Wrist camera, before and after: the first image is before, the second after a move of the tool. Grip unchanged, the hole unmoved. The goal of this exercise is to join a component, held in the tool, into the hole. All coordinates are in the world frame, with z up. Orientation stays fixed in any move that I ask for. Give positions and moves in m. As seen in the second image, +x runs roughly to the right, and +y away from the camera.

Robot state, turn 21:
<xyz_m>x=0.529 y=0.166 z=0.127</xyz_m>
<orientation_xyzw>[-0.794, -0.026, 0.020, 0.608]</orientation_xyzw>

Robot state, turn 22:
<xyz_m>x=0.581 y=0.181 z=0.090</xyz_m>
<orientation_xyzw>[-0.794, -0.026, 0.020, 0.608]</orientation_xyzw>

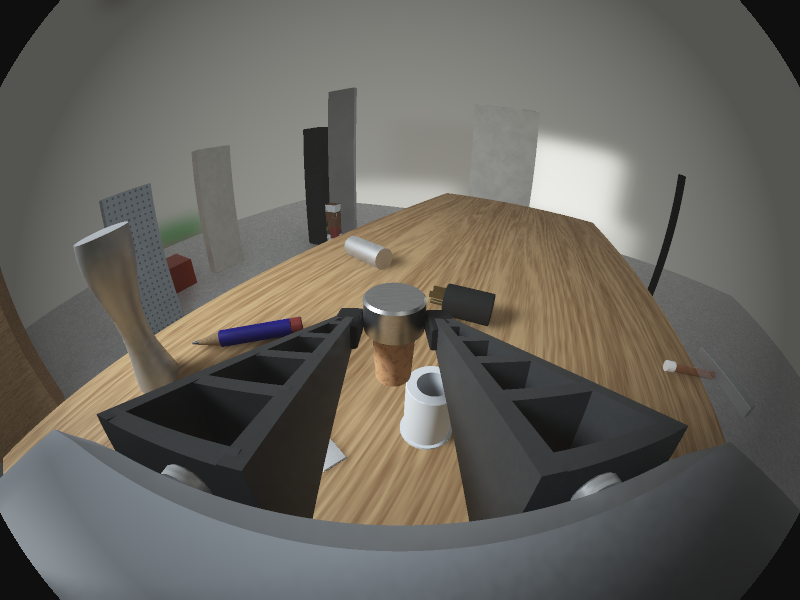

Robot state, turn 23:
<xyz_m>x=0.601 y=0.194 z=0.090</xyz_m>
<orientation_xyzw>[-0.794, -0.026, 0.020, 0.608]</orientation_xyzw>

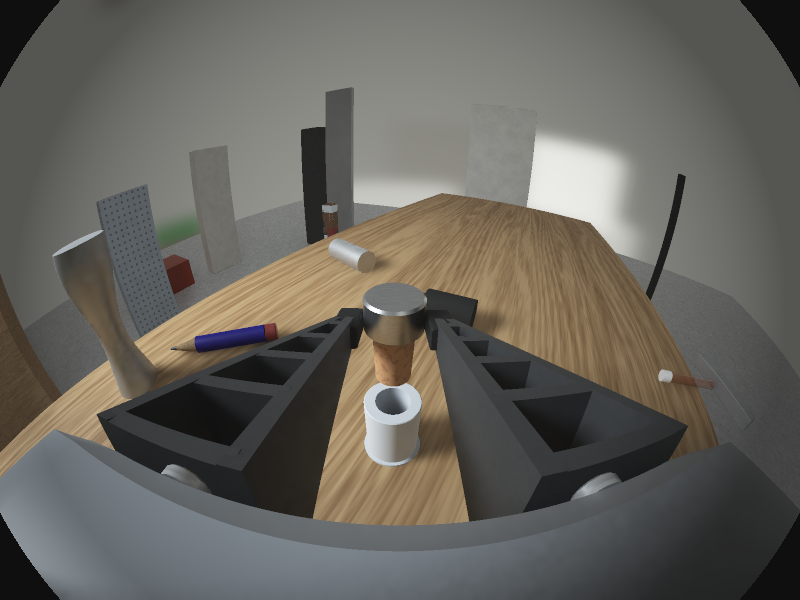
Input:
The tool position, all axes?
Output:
x=0.601 y=0.194 z=0.090
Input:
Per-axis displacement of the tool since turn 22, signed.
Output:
x=0.020 y=0.013 z=0.000
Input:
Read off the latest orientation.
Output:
[-0.794, -0.026, 0.020, 0.608]
